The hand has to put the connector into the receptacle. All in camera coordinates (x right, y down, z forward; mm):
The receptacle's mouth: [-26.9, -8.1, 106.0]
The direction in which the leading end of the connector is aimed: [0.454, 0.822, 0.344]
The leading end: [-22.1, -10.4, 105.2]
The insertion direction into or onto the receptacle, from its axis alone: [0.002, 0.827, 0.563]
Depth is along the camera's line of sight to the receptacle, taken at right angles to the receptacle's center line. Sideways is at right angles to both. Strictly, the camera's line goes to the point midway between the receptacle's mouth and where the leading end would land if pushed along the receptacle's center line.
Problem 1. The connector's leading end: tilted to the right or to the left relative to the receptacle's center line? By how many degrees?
right, 23°
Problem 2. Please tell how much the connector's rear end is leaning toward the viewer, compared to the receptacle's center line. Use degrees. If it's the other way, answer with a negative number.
-18
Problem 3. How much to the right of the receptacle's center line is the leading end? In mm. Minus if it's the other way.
4.8
